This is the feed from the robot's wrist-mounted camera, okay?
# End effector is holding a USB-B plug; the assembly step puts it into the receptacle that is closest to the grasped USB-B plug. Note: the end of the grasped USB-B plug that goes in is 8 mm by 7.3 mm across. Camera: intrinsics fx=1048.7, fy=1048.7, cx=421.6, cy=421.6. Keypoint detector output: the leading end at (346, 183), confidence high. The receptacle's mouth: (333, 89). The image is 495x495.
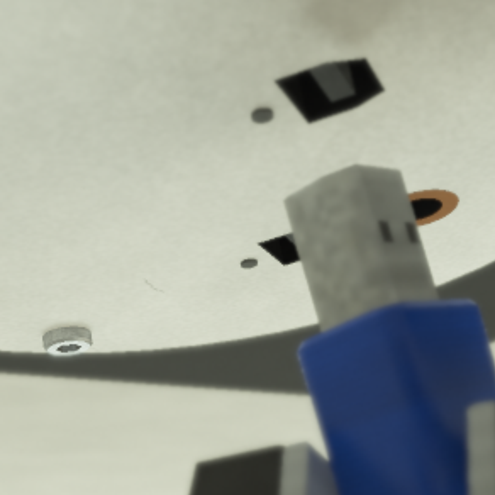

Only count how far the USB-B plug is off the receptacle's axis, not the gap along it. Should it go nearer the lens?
No

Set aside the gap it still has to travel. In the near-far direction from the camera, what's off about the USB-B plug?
It's too near the camera.

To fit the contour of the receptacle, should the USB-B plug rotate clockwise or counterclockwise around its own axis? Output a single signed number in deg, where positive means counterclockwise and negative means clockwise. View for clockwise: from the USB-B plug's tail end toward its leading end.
-25

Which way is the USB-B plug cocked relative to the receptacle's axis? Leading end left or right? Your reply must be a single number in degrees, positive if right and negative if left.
-4

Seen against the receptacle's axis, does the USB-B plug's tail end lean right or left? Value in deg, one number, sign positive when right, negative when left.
4

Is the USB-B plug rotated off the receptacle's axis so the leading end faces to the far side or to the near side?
Near side

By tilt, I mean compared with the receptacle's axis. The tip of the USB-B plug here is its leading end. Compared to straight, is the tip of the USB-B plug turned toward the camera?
Yes
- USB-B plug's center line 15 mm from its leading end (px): (397, 357)
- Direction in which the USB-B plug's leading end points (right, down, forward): [-0.28, -0.96, 0.07]
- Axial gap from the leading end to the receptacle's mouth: 9.6 mm
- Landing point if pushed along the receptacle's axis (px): (323, 80)
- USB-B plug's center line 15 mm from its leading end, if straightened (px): (384, 354)
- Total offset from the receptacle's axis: 1.8 mm
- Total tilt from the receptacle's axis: 9°
